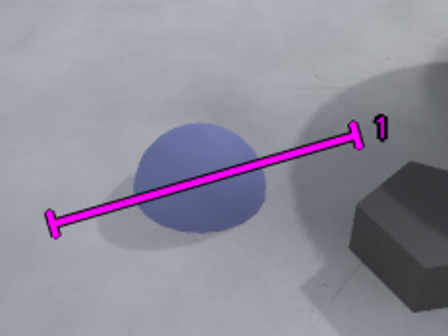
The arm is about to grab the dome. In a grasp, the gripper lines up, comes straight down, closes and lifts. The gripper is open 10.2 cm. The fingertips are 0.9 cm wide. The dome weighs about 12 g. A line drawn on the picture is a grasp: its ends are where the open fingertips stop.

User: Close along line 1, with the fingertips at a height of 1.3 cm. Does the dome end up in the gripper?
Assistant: No.
